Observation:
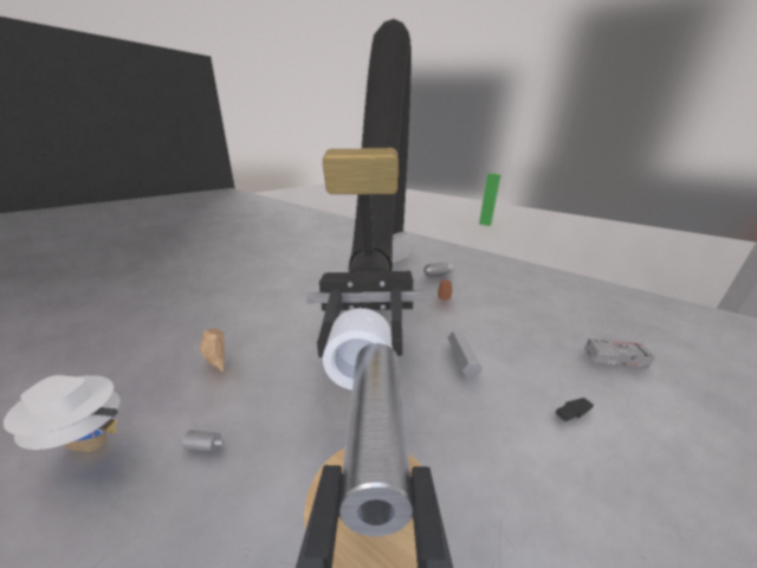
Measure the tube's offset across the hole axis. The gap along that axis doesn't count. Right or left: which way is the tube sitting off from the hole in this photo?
right
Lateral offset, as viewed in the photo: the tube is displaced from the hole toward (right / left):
Right
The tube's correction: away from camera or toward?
Away from the camera.
